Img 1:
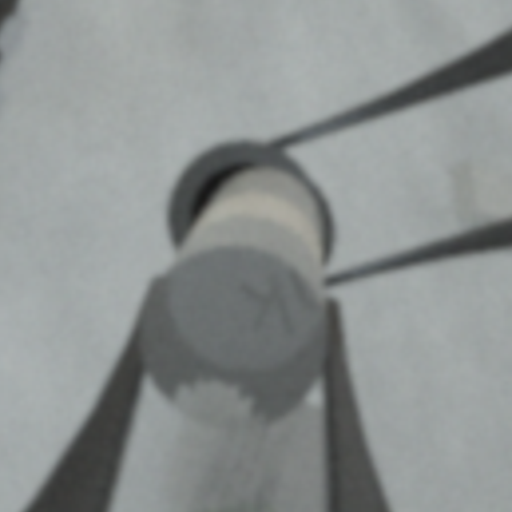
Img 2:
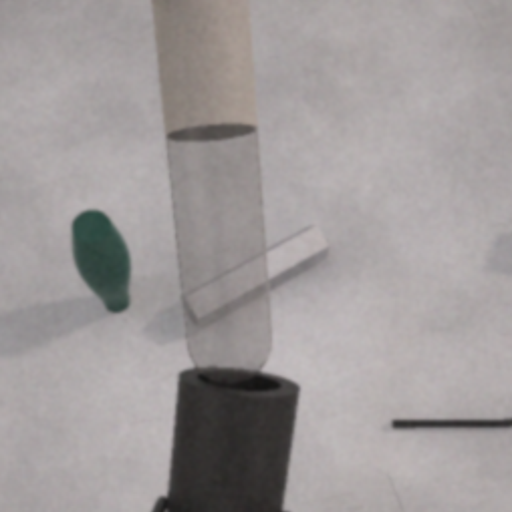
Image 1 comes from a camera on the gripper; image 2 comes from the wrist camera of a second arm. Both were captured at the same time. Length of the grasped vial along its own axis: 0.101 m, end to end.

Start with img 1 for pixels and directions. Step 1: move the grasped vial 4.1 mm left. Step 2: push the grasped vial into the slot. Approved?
No. Swing the grasped vial's back end 2 degrees left and 11 degrees up in the image, pivoting on its leading end. Then make that move, and guide it straight in.
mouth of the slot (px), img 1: (243, 216)
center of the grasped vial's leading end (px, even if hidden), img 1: (265, 216)
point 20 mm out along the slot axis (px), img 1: (231, 206)
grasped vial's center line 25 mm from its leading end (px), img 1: (260, 235)
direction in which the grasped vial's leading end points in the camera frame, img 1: [0.05, -0.05, 1.00]
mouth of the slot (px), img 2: (239, 380)
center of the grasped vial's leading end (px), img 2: (232, 381)
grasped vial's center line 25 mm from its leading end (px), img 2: (222, 264)
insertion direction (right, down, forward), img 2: [-0.11, 0.96, 0.26]
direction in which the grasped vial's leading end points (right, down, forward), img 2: [0.08, 0.97, 0.24]
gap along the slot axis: 0.5 mm
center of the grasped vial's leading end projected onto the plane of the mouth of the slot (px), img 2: (232, 383)
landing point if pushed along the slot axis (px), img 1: (266, 216)
